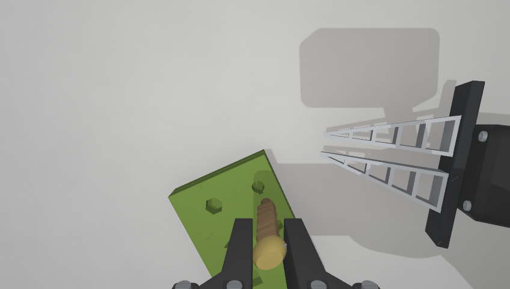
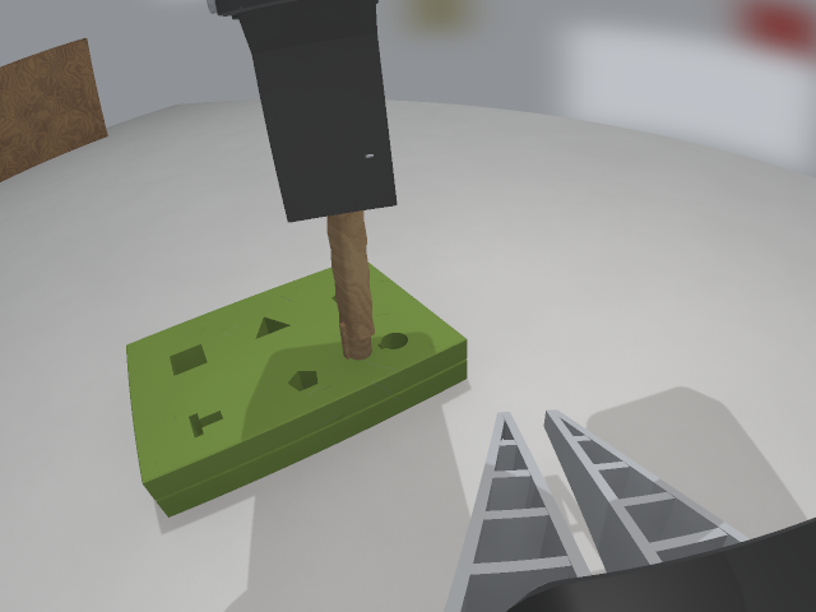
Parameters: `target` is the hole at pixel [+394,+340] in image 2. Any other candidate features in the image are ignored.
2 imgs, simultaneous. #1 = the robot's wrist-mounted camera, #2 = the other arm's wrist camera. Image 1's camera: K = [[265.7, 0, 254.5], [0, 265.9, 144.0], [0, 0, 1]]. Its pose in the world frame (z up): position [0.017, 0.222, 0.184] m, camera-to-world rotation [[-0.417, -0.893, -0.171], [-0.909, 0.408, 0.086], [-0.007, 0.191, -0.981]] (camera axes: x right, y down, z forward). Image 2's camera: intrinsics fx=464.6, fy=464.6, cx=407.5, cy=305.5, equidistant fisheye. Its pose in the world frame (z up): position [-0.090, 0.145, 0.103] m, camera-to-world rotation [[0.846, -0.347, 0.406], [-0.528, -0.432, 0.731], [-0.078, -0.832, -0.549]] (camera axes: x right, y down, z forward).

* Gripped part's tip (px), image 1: (266,203)
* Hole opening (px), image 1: (258,186)
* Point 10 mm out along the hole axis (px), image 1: (258,192)
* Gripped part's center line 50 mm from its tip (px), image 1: (268,241)
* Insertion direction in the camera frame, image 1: [0.01, -0.19, 0.98]
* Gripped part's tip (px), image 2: (359,352)
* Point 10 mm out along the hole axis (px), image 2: (391,313)
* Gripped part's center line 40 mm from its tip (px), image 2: (345,226)
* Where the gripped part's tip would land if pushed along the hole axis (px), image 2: (360,356)
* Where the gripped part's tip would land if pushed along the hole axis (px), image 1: (266,202)
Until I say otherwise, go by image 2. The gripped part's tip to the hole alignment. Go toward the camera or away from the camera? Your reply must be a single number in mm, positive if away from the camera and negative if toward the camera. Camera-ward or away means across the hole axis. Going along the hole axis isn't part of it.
5.3
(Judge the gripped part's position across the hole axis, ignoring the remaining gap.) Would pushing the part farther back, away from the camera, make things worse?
No
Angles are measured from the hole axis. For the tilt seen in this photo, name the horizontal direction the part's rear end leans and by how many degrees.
Right, 3°
